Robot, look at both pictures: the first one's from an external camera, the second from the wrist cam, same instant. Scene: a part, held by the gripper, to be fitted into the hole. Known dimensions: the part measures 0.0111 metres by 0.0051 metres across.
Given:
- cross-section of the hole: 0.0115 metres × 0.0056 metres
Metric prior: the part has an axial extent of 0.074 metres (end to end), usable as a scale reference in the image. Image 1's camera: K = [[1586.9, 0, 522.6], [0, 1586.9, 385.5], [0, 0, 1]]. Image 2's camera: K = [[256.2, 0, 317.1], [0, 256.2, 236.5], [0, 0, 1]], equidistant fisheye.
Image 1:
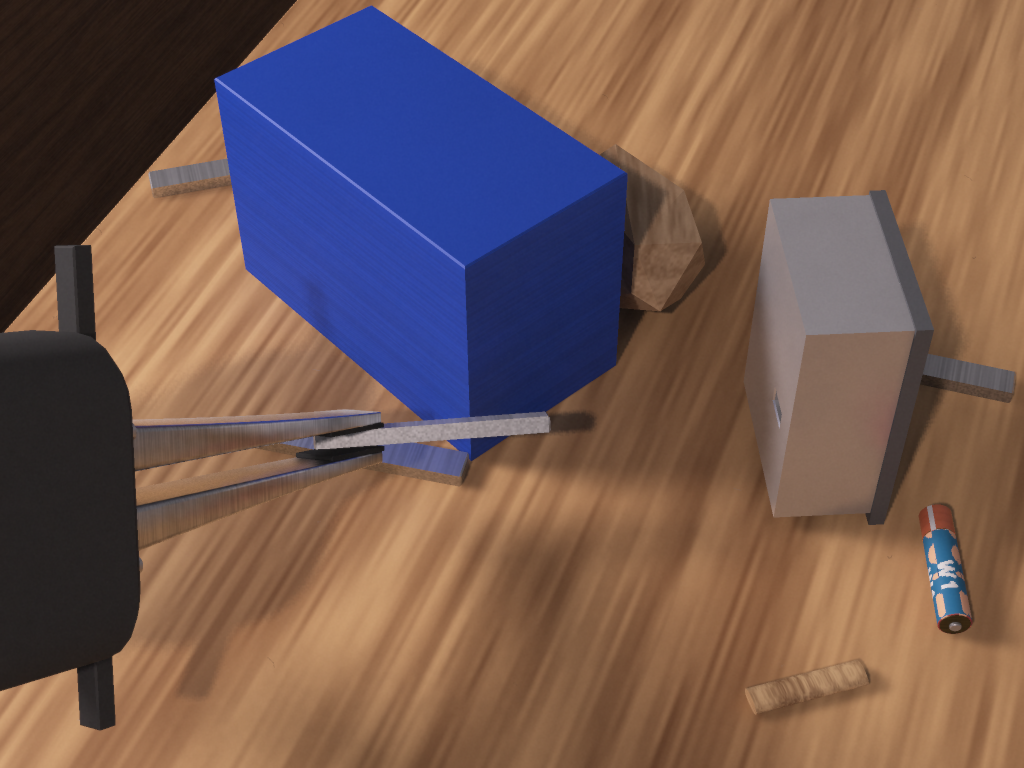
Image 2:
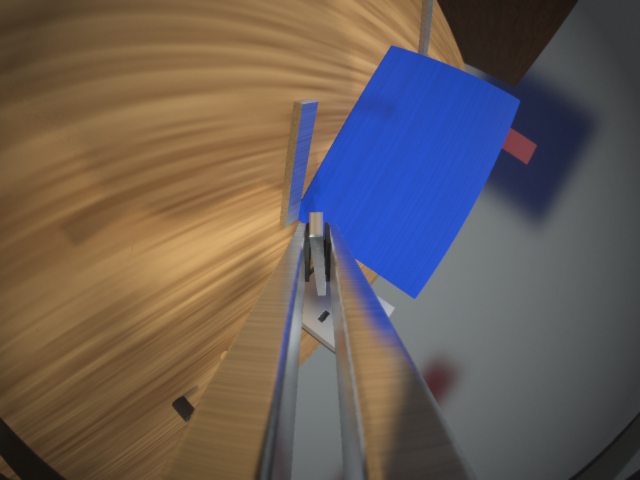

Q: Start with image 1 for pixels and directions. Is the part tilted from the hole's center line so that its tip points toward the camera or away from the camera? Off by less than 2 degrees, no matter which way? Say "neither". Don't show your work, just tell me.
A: neither

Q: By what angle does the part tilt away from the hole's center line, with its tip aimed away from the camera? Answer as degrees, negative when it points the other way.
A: 1.2
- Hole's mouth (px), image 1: (777, 407)
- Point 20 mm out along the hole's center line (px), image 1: (714, 410)
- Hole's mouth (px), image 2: (323, 316)
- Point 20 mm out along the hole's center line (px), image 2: (323, 310)
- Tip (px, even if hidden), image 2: (321, 287)
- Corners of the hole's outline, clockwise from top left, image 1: (775, 388), (781, 414), (779, 426), (773, 400)

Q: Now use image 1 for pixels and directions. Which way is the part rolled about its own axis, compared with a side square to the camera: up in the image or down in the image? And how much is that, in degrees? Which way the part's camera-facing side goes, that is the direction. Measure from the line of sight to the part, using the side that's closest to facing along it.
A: Down, 8.2 degrees
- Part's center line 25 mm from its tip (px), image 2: (320, 272)

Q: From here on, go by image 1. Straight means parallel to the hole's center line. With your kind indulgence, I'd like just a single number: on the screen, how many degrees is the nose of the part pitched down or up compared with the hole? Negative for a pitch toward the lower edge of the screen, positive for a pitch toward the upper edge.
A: +1.7°

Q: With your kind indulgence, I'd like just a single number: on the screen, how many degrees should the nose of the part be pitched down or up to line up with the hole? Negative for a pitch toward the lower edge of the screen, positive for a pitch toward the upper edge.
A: -1.7°
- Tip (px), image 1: (549, 421)

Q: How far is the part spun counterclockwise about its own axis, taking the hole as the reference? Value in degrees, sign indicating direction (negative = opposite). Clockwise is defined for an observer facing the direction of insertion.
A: 39.2
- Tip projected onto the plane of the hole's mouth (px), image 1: (776, 411)
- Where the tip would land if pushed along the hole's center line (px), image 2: (322, 315)
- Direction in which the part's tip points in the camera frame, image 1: [1.00, -0.07, 0.07]
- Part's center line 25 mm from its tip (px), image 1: (470, 427)

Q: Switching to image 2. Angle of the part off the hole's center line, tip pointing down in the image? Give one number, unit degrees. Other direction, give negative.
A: -1.5
